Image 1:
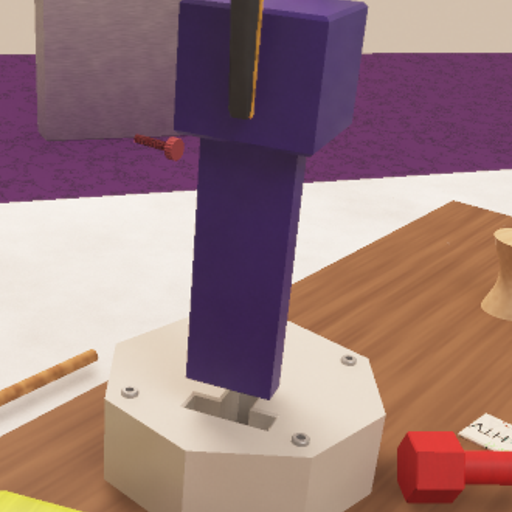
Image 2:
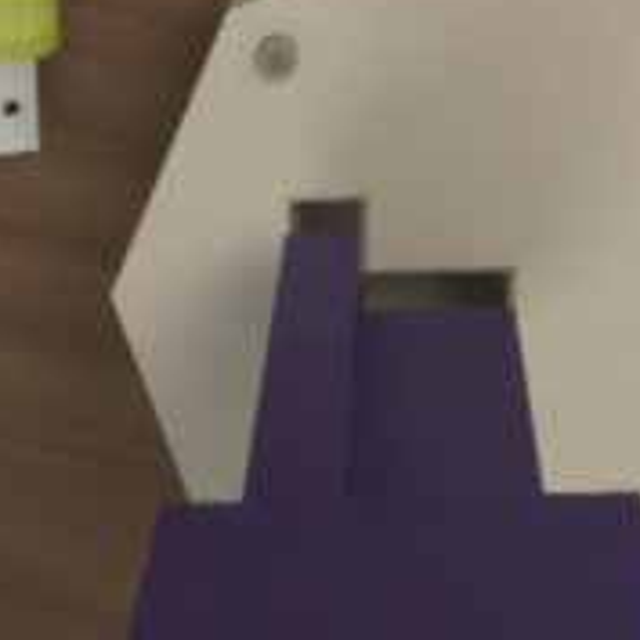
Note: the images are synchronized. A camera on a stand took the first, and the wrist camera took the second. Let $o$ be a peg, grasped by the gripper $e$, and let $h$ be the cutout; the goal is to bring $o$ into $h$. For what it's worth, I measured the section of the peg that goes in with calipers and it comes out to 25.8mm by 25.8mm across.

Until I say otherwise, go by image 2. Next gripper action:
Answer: It's lined up and straight, so guide it straight in.
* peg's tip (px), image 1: [243, 370]
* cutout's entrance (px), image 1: [240, 396]
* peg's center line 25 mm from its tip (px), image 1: [250, 293]
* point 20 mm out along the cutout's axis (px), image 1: [246, 338]
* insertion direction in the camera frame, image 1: [-0.07, 0.87, 0.48]
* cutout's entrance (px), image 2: [399, 317]
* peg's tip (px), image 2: [400, 349]
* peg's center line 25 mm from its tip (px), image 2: [400, 454]
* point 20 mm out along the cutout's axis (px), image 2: [399, 392]
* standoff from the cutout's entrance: 9.0 mm
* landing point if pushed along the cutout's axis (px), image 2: [400, 317]
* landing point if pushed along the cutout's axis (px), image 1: [240, 396]

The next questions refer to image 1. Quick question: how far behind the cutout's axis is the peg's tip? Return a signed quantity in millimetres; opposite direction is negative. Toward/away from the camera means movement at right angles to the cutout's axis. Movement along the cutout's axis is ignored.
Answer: 0.0
